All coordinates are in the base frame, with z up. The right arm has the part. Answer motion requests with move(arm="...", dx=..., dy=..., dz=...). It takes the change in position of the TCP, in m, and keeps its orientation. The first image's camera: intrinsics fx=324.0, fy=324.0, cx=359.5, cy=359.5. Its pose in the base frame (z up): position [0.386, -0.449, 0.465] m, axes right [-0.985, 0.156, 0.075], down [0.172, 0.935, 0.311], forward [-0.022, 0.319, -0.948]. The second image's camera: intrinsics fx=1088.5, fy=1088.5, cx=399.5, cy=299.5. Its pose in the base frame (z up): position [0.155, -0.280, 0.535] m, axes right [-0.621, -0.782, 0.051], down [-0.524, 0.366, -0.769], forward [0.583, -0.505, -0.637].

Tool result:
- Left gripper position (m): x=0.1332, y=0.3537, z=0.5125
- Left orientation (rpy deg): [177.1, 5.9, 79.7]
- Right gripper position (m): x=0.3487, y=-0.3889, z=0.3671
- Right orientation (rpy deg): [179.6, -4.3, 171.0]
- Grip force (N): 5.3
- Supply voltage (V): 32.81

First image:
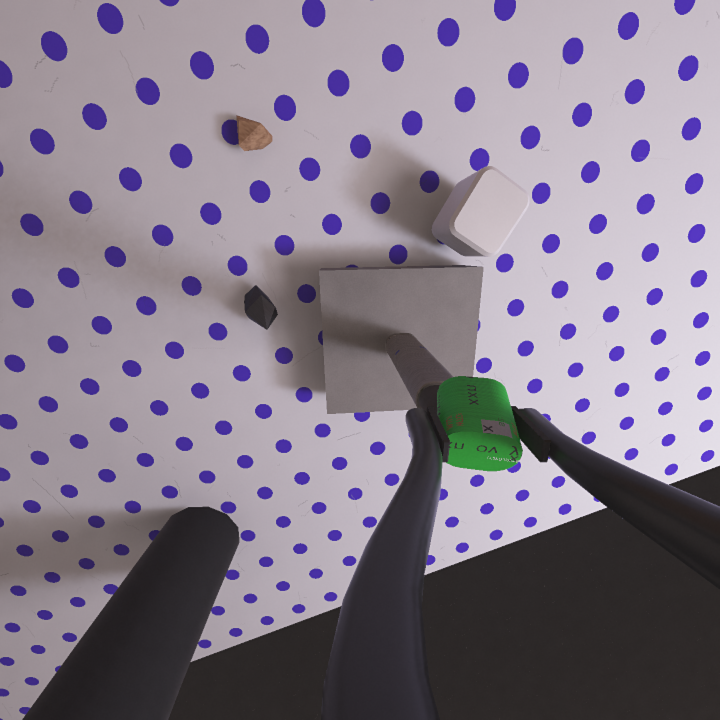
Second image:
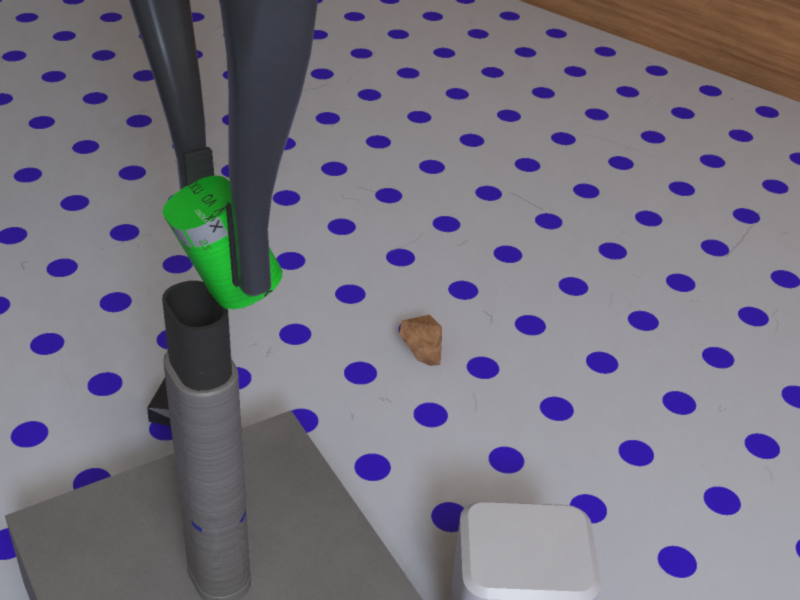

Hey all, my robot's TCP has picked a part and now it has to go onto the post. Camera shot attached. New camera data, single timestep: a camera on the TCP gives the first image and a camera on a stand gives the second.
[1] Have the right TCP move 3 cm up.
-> move(arm="right", dx=0.0000, dy=0.0000, dz=0.0300)
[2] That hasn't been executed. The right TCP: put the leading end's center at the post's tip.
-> move(arm="right", dx=0.0041, dy=0.0128, dz=-0.0045)
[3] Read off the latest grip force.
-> 5.3 N
